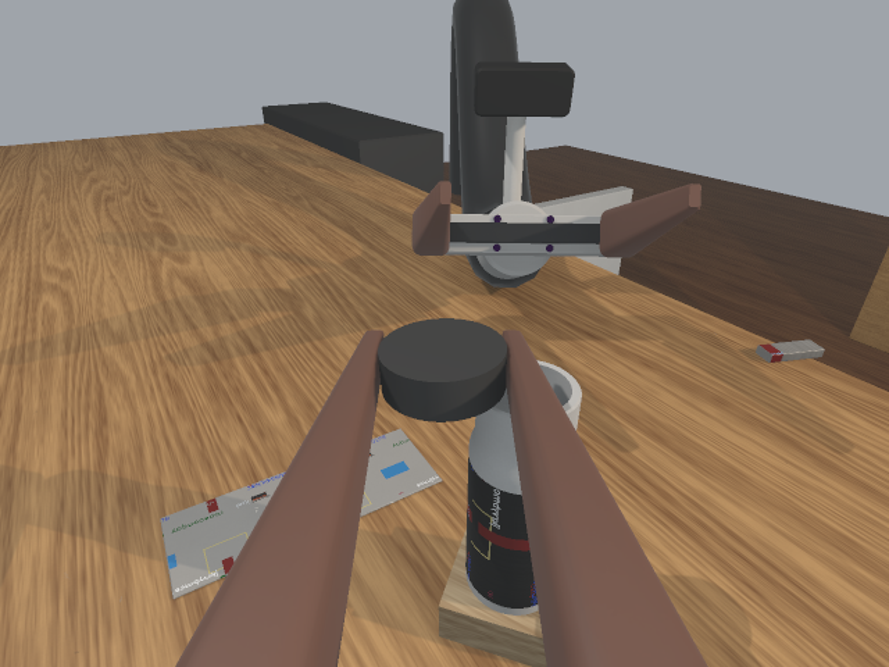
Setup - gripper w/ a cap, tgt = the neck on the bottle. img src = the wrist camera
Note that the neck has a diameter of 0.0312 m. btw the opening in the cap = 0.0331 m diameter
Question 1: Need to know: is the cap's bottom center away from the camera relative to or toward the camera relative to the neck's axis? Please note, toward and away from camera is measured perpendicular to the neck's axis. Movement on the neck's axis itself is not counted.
Toward
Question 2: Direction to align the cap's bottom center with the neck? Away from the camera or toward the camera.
Away
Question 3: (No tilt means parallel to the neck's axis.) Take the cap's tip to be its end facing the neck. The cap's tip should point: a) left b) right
a
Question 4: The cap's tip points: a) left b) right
b
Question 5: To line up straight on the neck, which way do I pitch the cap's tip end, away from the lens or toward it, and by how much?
Away from the lens, 2°
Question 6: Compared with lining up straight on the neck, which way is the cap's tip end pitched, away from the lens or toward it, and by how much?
Toward the lens, 2°
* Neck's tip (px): (528, 386)
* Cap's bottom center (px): (443, 384)
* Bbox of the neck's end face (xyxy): [479, 359, 579, 417]
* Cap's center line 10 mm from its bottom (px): (442, 354)
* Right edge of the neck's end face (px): (579, 388)
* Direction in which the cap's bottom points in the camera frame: [0.03, 0.88, 0.47]
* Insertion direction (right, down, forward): [0.00, 0.87, 0.50]
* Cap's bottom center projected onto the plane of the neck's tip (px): (443, 393)
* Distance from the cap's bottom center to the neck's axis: 25.6 mm
